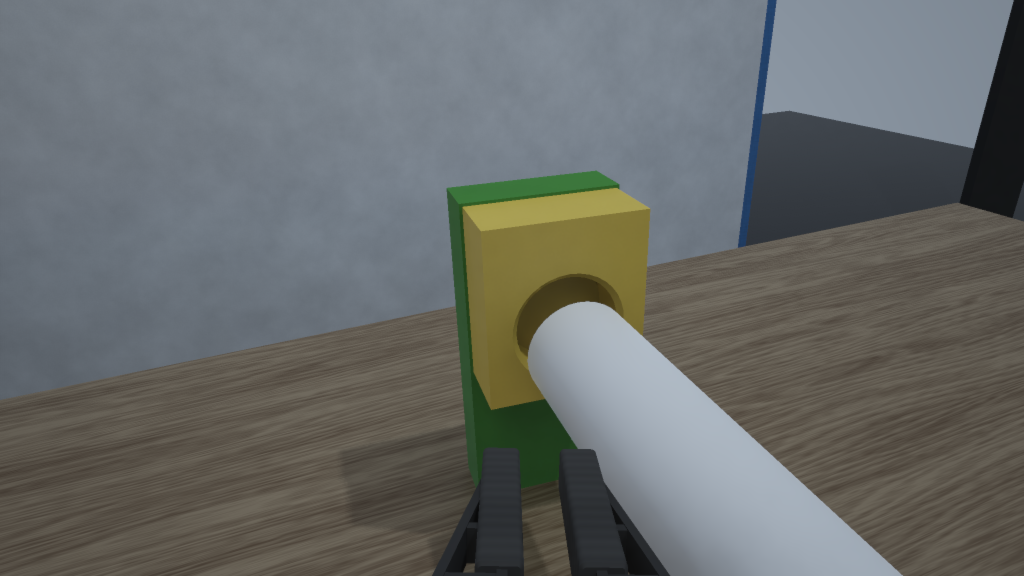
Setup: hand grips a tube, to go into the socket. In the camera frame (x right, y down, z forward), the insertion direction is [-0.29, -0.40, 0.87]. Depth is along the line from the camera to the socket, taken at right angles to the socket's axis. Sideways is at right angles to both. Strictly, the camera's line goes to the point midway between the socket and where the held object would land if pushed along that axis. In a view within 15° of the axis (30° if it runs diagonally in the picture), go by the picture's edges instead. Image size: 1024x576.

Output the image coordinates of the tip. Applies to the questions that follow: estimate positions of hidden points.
(578, 351)

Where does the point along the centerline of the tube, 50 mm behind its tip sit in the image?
(649, 435)

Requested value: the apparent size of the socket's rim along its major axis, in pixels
107 px

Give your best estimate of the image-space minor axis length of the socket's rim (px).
87 px

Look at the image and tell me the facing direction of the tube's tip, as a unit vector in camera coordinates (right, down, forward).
[-0.29, -0.37, 0.88]

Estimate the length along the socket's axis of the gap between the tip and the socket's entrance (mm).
10 mm

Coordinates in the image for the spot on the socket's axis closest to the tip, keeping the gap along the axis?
(580, 342)

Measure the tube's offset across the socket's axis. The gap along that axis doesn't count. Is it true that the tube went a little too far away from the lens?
Yes

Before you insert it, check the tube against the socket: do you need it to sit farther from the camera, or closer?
Closer

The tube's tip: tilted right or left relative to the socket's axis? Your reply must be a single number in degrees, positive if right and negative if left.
-1

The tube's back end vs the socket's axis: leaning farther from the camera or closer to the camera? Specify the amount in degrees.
Closer, 1 degree
